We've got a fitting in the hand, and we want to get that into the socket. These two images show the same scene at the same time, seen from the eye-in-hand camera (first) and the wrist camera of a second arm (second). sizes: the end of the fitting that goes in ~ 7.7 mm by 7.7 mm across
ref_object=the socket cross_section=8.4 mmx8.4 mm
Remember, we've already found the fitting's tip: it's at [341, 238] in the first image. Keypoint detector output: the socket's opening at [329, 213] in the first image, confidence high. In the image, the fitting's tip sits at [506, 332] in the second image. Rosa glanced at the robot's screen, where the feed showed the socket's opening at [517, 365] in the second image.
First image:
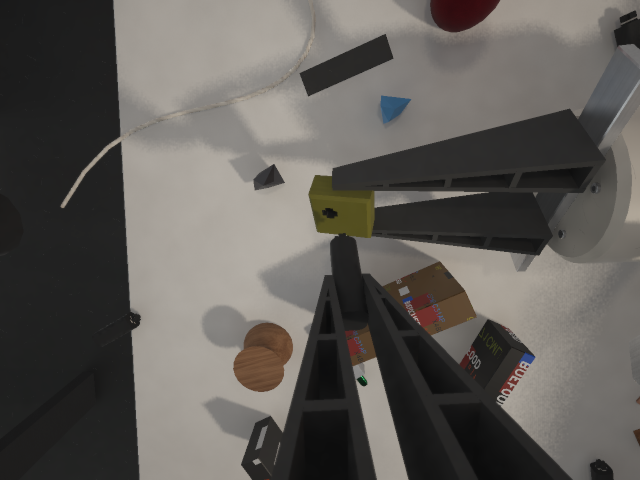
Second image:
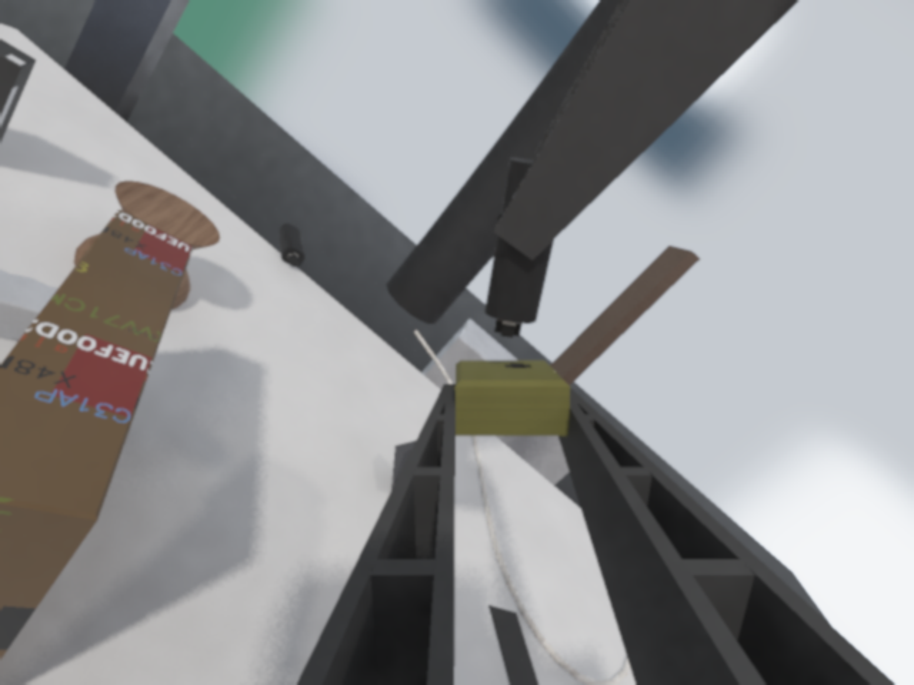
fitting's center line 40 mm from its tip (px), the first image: [350, 303]
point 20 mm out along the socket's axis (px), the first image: [321, 243]
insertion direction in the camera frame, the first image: [0.23, -0.79, 0.56]
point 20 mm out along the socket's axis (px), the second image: [518, 304]
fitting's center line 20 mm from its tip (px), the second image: [519, 268]
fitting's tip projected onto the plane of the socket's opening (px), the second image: [506, 371]
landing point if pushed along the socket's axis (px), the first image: [346, 220]
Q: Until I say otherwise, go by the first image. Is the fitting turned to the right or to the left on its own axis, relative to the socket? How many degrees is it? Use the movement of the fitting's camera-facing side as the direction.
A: right, 6°
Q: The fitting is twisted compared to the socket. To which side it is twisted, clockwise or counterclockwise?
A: Clockwise
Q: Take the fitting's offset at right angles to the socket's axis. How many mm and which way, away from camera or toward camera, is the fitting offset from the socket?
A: 2 mm away from the camera.
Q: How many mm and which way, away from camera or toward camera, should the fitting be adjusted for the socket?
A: 2 mm toward the camera.
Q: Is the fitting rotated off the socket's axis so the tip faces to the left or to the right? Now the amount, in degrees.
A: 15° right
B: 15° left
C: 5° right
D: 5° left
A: B
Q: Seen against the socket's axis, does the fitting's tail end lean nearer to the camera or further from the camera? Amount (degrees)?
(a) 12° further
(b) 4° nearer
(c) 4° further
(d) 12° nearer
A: d
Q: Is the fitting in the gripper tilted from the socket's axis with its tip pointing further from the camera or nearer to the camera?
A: further
